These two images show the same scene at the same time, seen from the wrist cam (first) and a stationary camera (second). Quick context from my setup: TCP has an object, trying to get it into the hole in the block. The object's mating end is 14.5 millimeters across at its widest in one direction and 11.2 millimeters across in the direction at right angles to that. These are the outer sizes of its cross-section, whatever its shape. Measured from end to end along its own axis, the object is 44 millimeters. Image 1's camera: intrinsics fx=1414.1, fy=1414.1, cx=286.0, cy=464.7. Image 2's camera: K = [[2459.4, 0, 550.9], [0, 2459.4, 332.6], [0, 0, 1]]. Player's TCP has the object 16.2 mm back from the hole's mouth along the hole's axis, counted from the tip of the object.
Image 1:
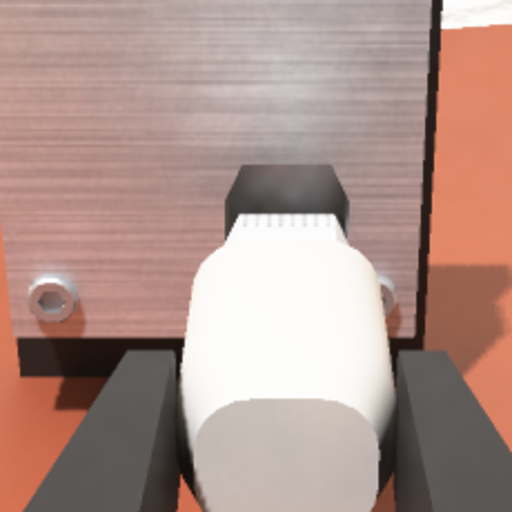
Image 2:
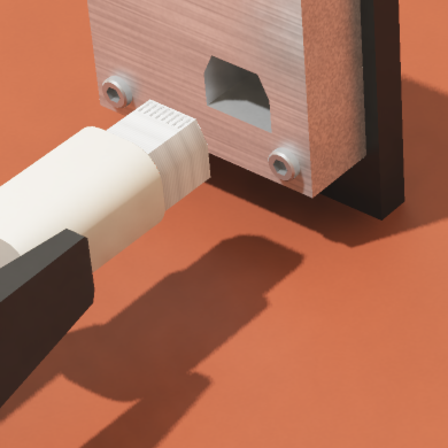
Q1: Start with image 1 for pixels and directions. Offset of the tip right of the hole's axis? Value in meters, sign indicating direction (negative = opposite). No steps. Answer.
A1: 0.0000
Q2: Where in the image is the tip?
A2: (286, 263)
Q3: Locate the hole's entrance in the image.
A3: (286, 211)
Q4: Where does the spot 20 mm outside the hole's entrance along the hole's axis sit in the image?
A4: (286, 278)
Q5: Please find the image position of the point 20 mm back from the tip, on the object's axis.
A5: (286, 343)
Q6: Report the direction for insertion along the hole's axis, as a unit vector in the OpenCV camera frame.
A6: [0.00, -0.51, 0.86]
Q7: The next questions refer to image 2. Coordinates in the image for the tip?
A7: (176, 135)
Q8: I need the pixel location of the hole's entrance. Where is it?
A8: (236, 92)
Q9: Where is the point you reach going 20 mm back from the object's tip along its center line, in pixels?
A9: (97, 192)
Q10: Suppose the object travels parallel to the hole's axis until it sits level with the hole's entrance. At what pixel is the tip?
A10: (236, 91)
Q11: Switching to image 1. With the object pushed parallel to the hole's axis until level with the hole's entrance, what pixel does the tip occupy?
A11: (286, 210)
